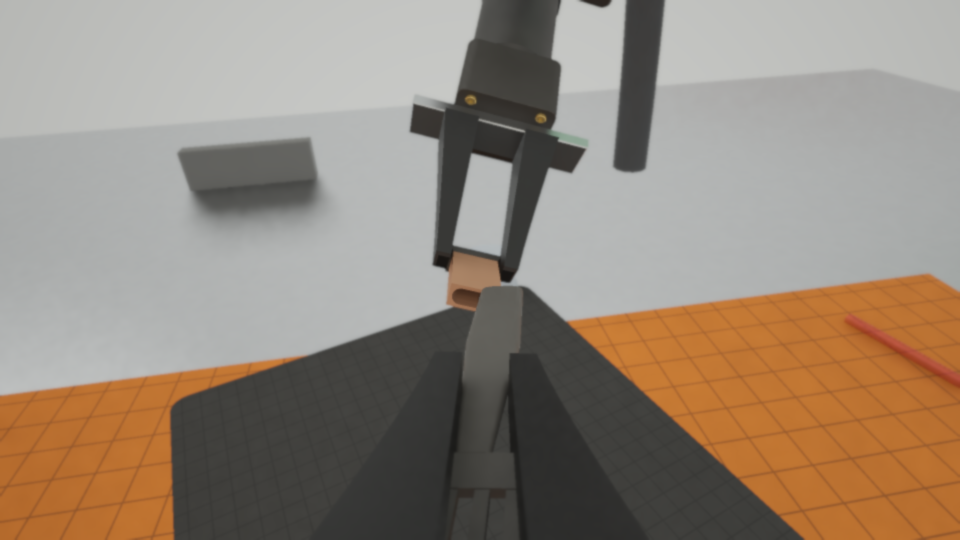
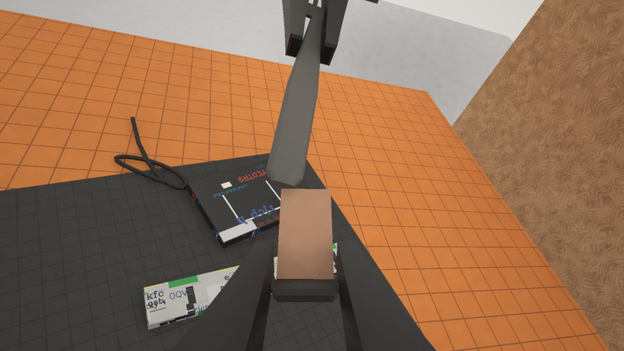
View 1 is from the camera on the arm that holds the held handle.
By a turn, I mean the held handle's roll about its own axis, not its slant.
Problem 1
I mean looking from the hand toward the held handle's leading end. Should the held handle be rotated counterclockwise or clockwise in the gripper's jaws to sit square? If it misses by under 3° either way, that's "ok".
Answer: clockwise
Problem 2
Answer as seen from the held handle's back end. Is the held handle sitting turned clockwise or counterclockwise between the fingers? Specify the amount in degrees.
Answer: counterclockwise, 4°
